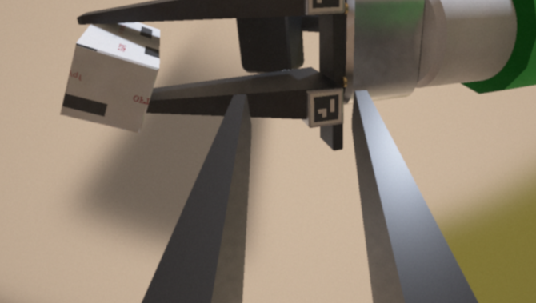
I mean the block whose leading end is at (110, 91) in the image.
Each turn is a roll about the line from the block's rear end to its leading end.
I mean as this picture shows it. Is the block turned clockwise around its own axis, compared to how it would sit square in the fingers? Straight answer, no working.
Yes
